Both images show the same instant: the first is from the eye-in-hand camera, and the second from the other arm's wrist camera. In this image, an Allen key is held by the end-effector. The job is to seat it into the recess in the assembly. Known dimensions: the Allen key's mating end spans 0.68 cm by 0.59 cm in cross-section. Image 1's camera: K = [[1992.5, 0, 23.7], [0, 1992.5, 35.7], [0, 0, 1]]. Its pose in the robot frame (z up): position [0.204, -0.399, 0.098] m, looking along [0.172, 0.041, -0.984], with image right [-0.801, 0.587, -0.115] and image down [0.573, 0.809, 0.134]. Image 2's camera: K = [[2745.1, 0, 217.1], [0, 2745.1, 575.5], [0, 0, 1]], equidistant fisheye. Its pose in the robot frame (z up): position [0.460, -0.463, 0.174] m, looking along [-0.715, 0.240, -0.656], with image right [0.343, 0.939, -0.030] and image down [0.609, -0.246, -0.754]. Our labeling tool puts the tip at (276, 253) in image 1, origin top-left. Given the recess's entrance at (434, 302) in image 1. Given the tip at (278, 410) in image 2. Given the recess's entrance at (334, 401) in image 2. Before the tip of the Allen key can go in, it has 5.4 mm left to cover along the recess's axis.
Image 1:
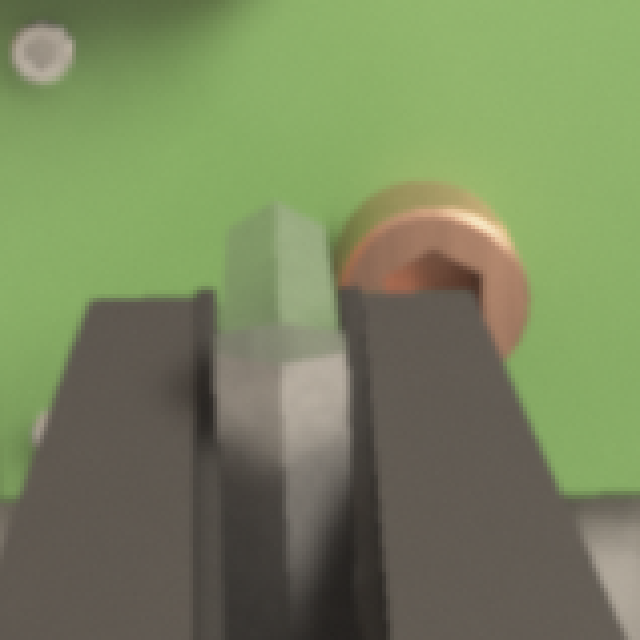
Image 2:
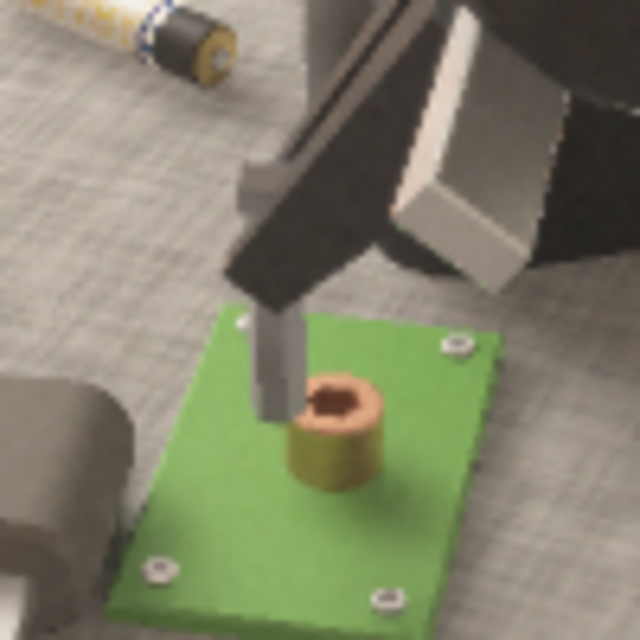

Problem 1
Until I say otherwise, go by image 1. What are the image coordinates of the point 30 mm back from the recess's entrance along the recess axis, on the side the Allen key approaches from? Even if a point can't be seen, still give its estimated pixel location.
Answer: (488, 464)
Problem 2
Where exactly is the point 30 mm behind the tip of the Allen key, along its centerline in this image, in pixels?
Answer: (282, 408)
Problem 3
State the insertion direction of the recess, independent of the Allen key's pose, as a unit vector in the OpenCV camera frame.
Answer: [0.12, -0.13, 0.98]
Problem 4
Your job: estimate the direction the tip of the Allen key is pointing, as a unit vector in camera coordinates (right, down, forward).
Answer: [0.12, -0.13, 0.98]
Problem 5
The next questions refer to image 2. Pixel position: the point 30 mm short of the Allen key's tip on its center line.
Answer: (273, 197)
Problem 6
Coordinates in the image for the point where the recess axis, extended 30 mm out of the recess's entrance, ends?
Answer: (333, 194)
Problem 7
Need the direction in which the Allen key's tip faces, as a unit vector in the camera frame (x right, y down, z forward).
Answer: [0.03, 0.75, 0.66]
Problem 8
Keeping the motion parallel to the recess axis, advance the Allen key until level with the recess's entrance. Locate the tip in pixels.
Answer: (278, 446)
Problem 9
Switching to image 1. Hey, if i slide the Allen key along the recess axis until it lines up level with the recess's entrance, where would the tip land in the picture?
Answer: (275, 233)
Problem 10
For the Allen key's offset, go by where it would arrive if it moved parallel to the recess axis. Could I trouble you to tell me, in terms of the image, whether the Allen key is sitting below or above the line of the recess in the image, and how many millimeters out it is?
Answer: Above, 4 mm
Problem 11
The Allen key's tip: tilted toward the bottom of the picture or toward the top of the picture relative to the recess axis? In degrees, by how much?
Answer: 0 degrees
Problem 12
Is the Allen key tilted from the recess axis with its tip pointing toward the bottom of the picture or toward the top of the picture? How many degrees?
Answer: 0 degrees
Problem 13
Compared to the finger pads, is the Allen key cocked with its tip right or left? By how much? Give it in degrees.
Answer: 0 degrees
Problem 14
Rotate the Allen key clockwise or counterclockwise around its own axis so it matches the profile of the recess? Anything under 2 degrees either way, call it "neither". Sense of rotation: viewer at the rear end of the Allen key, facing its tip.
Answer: neither
